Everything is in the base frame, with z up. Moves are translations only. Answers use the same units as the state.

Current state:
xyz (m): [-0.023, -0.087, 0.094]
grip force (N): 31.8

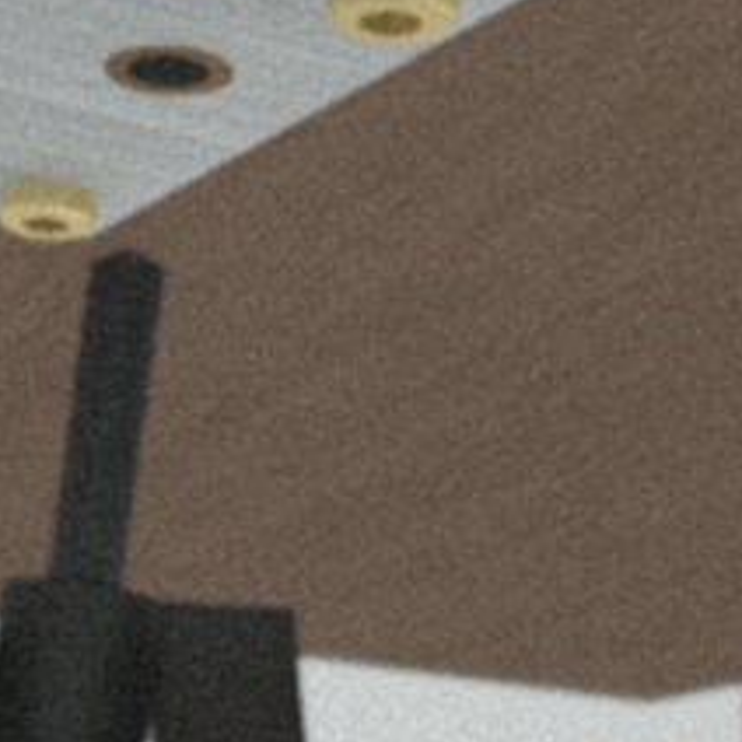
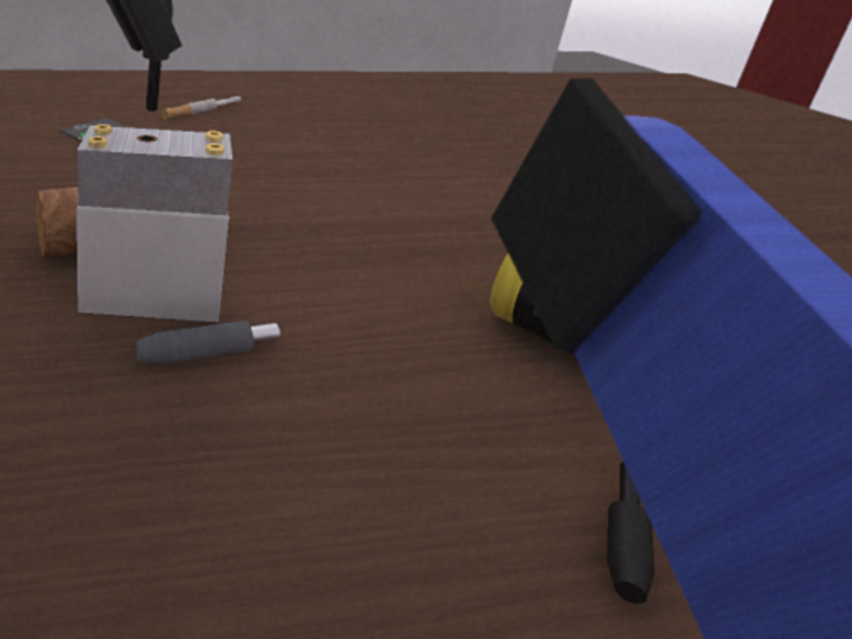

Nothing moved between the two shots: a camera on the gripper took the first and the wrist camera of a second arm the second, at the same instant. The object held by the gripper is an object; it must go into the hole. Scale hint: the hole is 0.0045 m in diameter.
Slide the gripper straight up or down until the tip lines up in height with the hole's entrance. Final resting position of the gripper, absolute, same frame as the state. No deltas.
[-0.023, -0.087, 0.084]
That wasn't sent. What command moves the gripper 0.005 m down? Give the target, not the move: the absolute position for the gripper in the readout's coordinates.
[-0.023, -0.087, 0.089]
